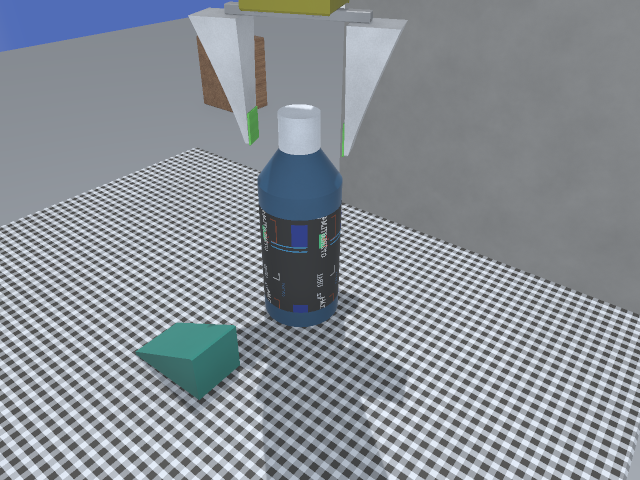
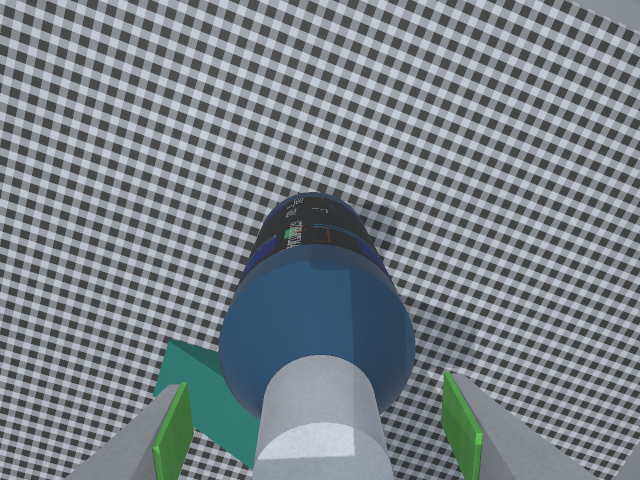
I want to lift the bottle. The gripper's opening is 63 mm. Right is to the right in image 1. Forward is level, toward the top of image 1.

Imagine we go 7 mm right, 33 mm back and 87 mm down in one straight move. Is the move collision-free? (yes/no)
no
